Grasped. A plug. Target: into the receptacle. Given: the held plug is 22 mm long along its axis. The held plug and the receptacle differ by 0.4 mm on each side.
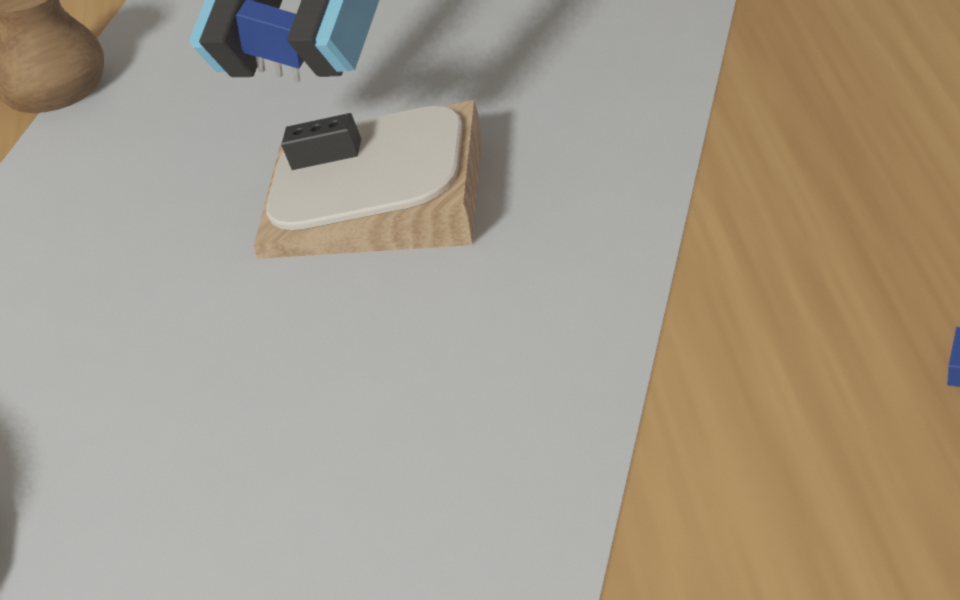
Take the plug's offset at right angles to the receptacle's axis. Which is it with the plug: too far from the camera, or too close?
Too far from the camera, 1.5 mm.
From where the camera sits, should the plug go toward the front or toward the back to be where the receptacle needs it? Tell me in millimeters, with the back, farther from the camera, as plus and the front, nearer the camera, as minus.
-1.5 mm
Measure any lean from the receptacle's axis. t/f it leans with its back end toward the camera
true
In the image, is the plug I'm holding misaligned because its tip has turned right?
No
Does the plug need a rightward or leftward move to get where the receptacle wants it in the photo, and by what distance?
Rightward, 3.7 mm
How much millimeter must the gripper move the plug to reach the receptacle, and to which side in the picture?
3.7 mm to the right
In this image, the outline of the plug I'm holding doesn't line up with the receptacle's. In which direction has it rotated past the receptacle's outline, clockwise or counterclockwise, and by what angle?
Clockwise, 21°.
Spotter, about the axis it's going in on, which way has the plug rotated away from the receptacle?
Clockwise
